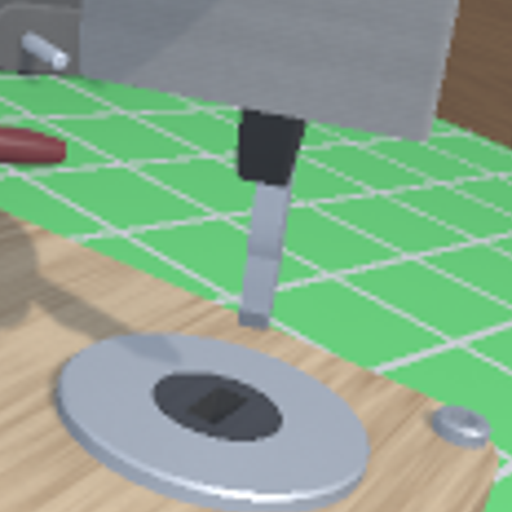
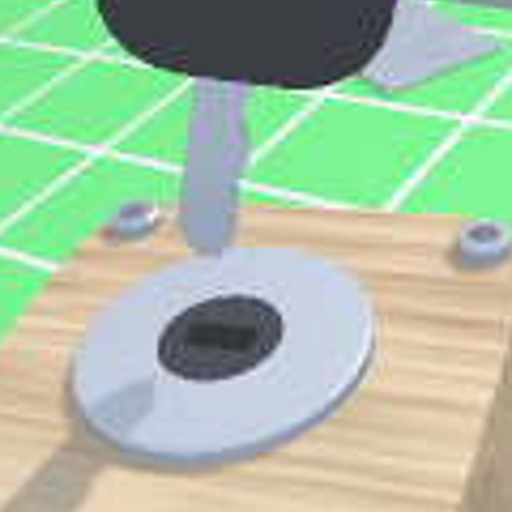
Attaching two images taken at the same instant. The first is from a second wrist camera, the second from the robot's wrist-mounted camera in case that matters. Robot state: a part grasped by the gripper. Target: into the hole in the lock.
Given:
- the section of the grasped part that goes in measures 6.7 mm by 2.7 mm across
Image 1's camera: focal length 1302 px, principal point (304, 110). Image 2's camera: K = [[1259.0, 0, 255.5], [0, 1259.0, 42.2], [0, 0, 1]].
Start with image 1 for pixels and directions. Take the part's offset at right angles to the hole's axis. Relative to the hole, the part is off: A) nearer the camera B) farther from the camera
A
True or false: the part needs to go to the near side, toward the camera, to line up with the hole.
False
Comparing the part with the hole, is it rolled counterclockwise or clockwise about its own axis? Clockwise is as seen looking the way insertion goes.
counterclockwise
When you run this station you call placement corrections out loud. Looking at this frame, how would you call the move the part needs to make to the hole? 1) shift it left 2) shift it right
1
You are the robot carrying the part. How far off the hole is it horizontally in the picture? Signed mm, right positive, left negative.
+1.3 mm
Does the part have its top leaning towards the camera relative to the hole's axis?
yes
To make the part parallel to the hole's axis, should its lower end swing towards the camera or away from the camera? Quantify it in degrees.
towards, 19°
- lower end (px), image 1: (255, 320)
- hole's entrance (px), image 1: (217, 405)
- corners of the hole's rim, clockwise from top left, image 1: (183, 410), (220, 386), (250, 400), (215, 425)
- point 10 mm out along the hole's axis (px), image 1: (243, 310)
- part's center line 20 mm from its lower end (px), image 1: (279, 141)
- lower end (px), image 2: (209, 247)
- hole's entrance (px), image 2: (220, 336)
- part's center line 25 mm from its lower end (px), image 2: (240, 25)
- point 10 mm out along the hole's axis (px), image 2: (198, 253)
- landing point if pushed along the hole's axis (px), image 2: (230, 327)
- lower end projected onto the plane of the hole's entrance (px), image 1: (229, 413)
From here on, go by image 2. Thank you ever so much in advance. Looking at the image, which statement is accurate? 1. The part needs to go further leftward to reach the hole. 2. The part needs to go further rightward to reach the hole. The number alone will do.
1
